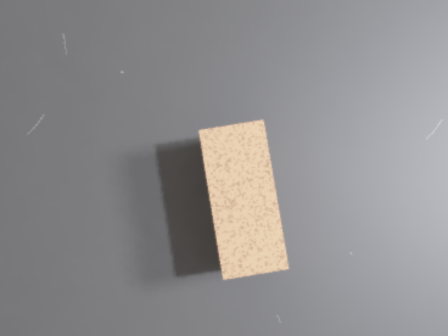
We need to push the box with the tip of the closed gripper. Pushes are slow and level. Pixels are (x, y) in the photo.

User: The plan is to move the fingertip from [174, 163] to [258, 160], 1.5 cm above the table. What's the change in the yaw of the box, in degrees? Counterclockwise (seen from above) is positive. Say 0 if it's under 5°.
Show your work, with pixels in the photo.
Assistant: In the photo, it goes mostly right.
The center of mass is at [241, 200].
The push's line passes above the center of mass.
Pushing right, above the center of mass, turns it clockwise.
Answer: -48
